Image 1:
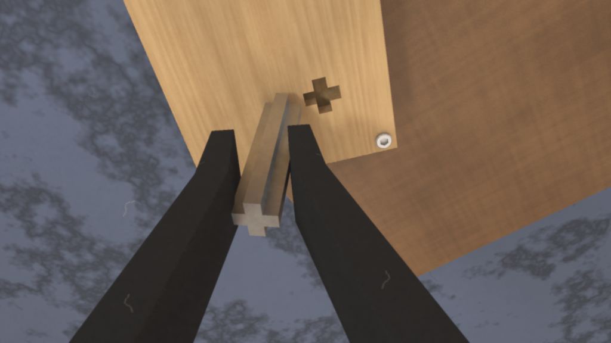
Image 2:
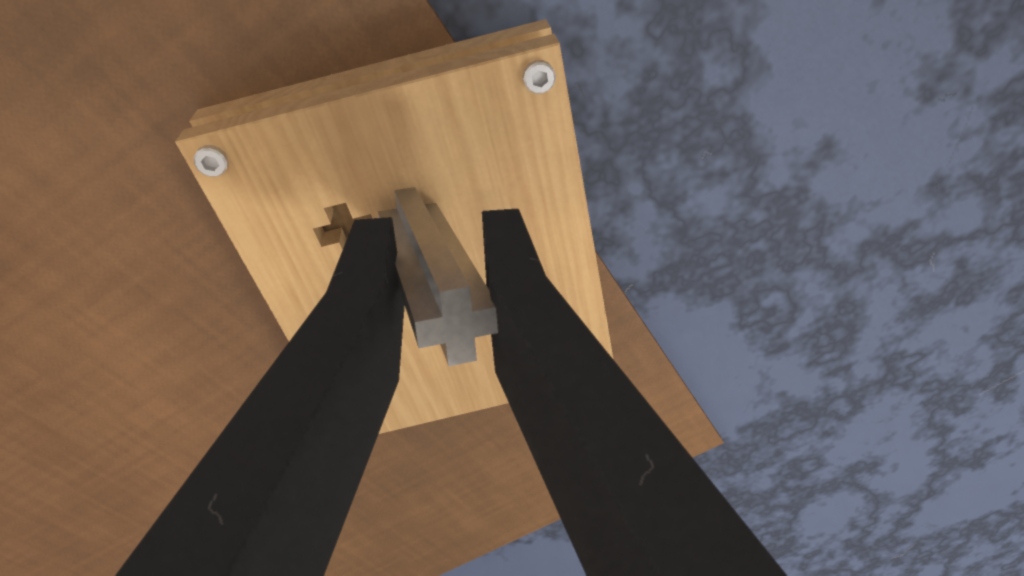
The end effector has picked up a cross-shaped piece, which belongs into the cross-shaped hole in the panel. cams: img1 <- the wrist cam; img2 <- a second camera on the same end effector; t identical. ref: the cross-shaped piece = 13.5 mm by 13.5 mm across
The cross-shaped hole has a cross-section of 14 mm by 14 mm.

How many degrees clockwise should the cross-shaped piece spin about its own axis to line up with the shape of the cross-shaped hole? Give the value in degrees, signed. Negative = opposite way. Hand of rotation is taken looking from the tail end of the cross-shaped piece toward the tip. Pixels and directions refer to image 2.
-11

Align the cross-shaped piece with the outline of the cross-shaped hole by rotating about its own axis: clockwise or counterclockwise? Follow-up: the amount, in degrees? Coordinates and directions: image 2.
Counterclockwise, 11°

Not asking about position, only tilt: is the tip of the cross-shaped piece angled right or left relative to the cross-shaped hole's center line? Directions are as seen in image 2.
Left

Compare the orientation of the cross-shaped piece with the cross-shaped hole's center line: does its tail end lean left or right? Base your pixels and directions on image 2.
Right

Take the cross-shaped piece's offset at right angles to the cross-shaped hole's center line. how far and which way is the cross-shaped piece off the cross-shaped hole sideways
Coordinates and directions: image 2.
13.8 mm right

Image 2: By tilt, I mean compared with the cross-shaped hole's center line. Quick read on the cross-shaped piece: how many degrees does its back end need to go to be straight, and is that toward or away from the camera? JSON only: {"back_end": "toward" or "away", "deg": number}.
{"back_end": "away", "deg": 13}

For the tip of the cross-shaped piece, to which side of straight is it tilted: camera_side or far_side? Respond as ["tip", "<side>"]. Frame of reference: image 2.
["tip", "far_side"]

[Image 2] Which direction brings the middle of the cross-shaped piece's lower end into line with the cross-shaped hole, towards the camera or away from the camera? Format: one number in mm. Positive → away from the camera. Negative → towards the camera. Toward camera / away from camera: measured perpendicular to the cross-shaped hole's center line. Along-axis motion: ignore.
6.7

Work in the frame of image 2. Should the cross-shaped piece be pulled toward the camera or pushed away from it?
pushed
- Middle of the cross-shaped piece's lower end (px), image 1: (283, 108)
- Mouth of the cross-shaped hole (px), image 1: (322, 95)
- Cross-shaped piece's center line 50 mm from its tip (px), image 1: (258, 205)
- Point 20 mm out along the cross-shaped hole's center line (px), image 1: (328, 117)
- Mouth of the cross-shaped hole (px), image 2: (345, 230)
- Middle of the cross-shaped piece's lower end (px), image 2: (408, 216)
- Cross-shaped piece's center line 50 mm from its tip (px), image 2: (451, 312)
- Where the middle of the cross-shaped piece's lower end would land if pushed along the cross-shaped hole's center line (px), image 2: (408, 212)
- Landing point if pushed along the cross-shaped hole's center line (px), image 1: (283, 106)

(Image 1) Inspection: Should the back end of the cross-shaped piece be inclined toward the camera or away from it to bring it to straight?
The back end should be inclined 10° toward the camera.

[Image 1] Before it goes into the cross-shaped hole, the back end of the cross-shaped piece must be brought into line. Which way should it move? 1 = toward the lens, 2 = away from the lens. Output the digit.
1

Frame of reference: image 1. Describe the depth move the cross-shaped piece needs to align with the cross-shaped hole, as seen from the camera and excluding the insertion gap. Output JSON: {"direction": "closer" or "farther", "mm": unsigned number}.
{"direction": "closer", "mm": 1.6}

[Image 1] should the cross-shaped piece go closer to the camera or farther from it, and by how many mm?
closer to the camera, 1.6 mm
